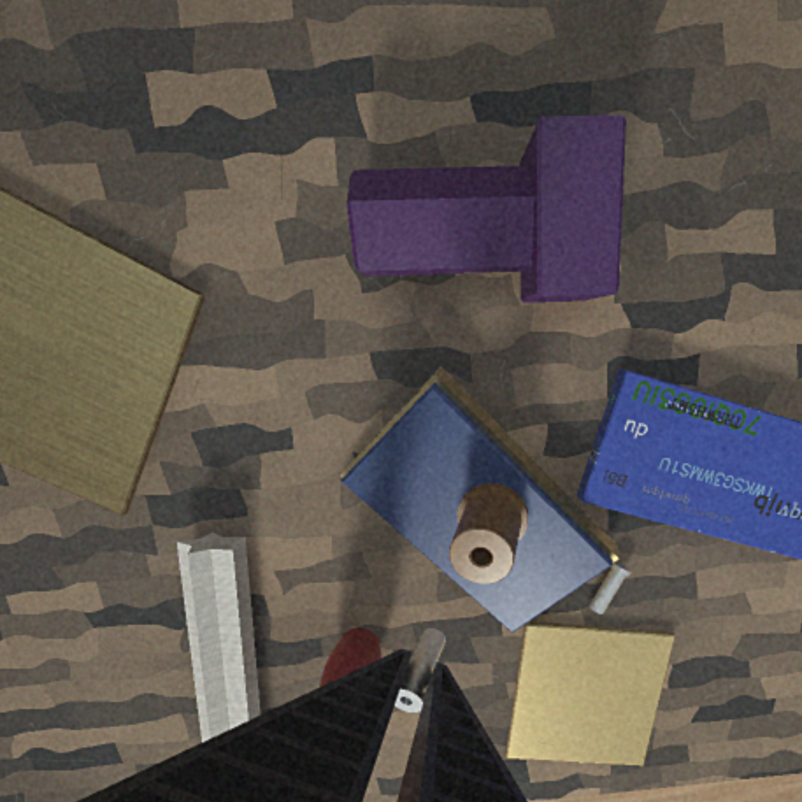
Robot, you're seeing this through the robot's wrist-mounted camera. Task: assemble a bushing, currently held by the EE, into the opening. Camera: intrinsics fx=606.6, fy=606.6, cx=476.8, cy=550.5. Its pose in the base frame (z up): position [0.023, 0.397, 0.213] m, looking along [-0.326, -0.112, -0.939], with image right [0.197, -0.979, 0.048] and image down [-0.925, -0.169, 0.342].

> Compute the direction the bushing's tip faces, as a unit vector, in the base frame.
[0.39, -0.24, -0.89]

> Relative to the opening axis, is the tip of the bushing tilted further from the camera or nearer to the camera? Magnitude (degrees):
Nearer, 9°

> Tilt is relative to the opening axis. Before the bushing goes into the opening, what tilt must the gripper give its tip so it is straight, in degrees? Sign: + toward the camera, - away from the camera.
-9°

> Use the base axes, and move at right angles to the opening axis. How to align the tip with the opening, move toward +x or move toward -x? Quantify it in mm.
-x, 1 mm

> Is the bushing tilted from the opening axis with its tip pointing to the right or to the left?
Right

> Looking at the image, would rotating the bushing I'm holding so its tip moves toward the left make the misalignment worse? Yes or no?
No

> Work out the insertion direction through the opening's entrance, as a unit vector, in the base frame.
[0.24, -0.16, -0.96]
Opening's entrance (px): (481, 557)
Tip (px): (434, 636)
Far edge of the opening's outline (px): (478, 565)
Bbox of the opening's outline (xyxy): [470, 548, 491, 566]
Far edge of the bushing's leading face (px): (432, 644)
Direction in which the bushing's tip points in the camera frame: [0.27, -0.62, 0.73]
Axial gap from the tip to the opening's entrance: 41 mm
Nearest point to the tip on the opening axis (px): (456, 644)
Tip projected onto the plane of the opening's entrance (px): (463, 550)
